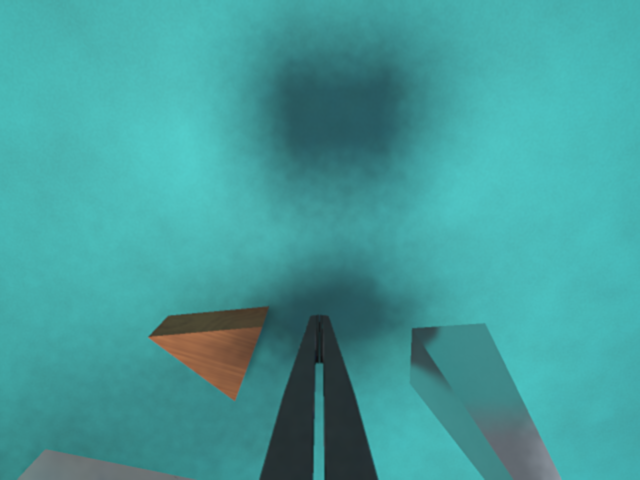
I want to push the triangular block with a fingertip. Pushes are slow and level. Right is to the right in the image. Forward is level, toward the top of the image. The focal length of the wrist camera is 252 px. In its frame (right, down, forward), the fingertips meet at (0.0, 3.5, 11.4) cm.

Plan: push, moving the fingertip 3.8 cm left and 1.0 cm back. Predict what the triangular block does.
It slides, and turns counterclockwise by about 20° (seen from above).

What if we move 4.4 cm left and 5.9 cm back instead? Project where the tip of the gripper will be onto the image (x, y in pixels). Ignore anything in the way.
(234, 413)

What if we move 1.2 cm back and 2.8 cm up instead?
(319, 395)
